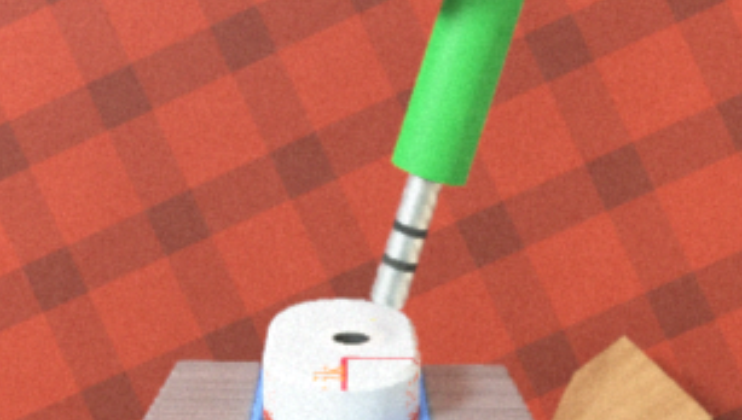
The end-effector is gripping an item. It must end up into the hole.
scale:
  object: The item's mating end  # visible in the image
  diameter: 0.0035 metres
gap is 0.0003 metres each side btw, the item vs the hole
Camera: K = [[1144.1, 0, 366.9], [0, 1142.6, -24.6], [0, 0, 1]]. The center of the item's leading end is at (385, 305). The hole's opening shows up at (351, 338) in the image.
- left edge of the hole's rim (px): (331, 338)
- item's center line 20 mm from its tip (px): (446, 114)
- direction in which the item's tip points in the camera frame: [-0.30, 0.95, 0.03]
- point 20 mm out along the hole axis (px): (354, 145)
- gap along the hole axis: 4.8 mm
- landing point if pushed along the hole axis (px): (384, 353)
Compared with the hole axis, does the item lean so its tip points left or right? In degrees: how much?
16.3 degrees left
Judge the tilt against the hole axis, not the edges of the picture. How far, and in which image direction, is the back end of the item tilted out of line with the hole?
16.3° to the right
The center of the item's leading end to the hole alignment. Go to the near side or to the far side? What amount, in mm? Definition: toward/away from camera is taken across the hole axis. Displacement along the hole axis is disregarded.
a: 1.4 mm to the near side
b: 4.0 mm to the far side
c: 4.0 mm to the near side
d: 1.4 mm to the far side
b
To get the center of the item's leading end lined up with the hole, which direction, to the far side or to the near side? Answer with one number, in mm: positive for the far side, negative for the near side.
+4.0
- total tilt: 16.3 degrees
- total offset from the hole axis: 5.3 mm
